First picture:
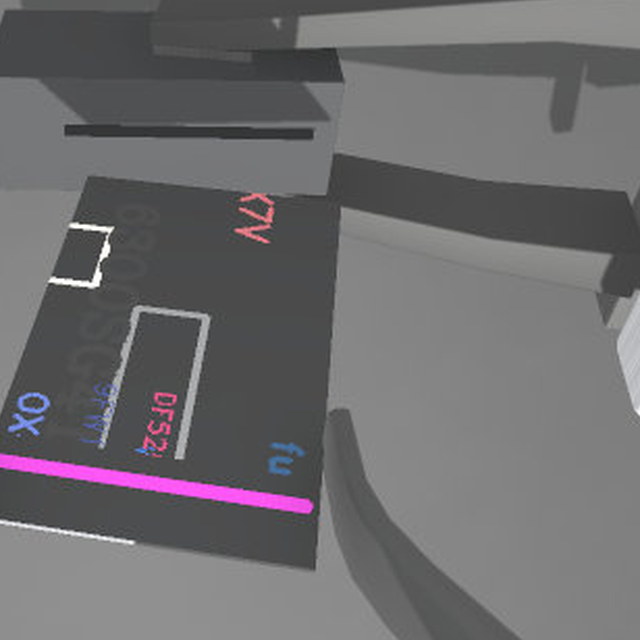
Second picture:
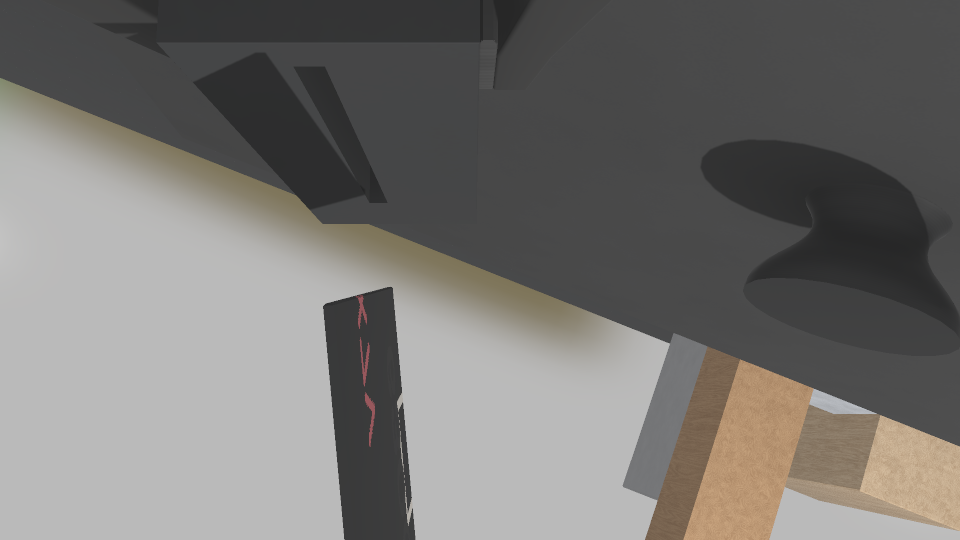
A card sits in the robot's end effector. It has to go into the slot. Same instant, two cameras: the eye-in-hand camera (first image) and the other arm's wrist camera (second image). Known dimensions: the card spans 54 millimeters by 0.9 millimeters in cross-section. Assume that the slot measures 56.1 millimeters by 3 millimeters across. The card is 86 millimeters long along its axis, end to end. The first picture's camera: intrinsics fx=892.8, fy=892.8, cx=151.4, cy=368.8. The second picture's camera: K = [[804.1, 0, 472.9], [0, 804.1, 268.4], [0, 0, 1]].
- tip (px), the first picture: (212, 189)
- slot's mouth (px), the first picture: (188, 132)
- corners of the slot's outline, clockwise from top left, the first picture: (64, 124), (314, 128), (312, 140), (64, 136)
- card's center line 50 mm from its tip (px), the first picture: (174, 365)
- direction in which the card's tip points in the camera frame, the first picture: [0.18, -0.75, 0.64]
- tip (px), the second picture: (367, 292)
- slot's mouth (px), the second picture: (353, 153)
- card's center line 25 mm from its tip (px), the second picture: (386, 502)
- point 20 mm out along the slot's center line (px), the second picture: (349, 307)
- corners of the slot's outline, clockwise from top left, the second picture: (293, 66), (324, 66), (387, 202), (369, 202)
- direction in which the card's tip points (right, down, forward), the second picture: [-0.09, -1.00, 0.00]
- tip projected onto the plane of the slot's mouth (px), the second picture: (370, 140)
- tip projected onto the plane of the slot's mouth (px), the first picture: (211, 144)
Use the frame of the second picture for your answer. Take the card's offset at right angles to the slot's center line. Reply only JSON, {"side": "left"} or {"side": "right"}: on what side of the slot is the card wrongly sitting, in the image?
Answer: {"side": "right"}
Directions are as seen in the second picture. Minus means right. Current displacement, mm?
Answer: -2.1 mm
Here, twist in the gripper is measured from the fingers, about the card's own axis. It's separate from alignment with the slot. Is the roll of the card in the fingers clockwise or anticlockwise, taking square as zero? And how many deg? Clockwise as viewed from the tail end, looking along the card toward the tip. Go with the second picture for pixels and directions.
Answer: 0 degrees
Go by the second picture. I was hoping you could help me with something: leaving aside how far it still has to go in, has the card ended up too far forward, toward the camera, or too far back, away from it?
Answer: forward
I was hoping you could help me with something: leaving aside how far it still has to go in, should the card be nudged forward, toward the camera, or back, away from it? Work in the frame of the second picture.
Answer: back
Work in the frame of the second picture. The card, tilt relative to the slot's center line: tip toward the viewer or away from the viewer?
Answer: toward
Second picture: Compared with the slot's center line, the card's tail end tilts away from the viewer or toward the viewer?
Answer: away
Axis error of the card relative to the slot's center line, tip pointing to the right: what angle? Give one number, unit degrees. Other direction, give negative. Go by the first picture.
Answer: 9
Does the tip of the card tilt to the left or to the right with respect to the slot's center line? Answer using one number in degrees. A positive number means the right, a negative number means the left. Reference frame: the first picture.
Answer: 9
